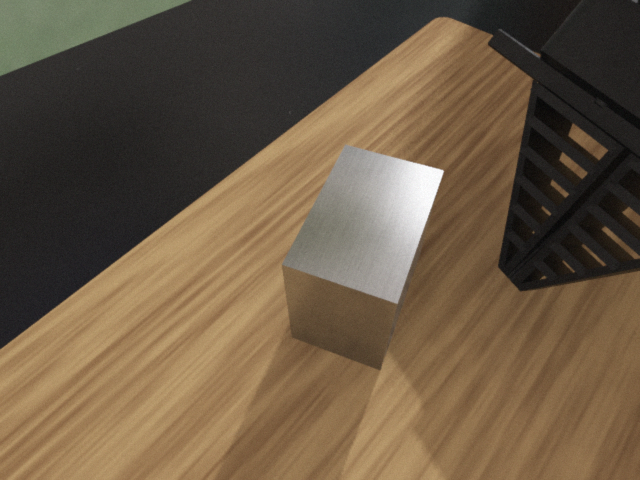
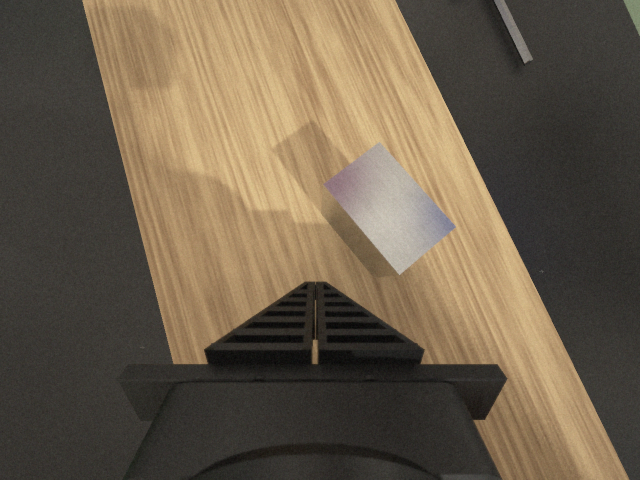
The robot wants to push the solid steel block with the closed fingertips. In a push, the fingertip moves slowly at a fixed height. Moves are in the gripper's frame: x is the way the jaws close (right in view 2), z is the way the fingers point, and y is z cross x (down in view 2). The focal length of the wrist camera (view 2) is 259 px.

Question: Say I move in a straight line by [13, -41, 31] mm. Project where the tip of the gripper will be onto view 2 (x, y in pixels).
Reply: [339, 196]

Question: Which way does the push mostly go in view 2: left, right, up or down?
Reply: up

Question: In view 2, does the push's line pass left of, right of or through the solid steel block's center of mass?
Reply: Left of it

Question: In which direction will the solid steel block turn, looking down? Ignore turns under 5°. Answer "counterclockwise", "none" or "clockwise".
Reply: clockwise

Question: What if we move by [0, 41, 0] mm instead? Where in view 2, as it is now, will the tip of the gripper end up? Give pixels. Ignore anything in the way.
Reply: [315, 345]

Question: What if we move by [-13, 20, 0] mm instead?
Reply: [291, 319]
